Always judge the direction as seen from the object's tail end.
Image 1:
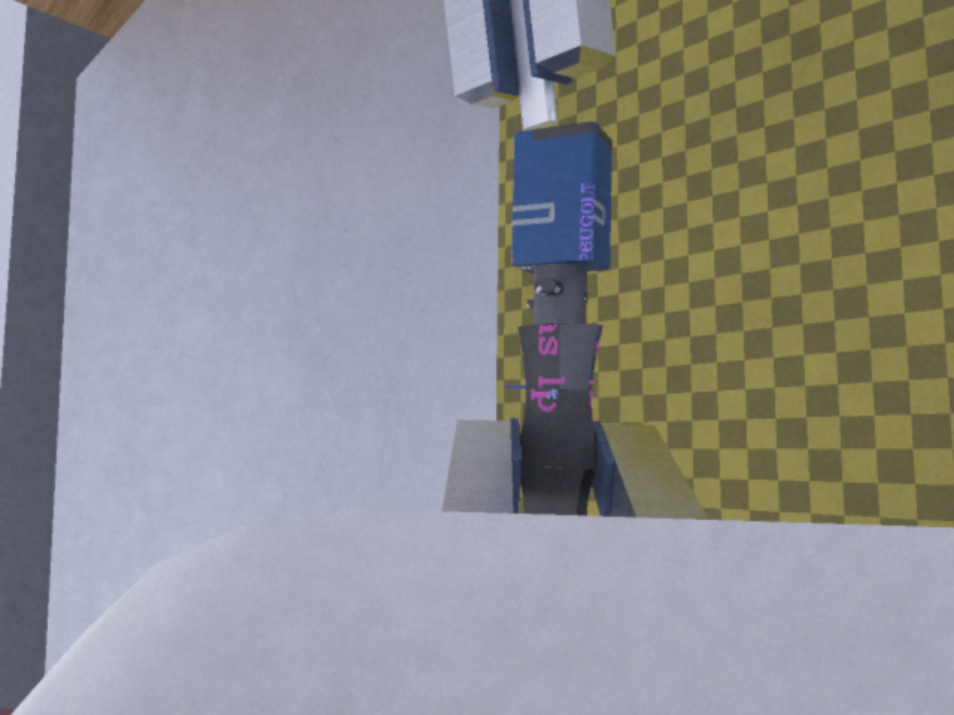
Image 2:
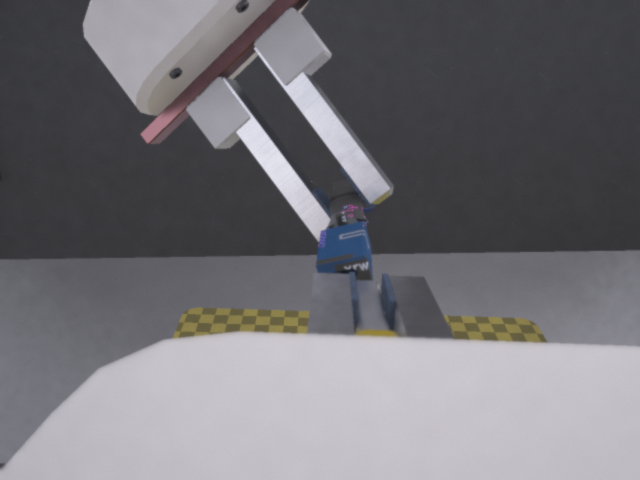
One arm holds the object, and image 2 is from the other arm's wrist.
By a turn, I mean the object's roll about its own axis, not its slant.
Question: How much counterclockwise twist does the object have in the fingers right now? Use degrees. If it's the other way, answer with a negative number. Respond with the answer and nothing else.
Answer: 25
